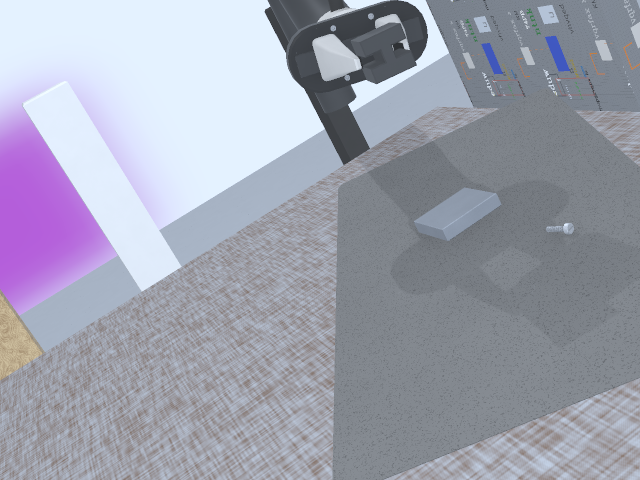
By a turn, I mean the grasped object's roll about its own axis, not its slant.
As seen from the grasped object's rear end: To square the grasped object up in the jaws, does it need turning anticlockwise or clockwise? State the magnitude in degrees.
Anticlockwise, 7°
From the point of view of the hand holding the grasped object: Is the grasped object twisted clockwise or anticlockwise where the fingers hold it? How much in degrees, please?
Clockwise, 7°
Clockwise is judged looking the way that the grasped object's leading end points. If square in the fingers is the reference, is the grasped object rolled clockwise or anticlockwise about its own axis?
Clockwise
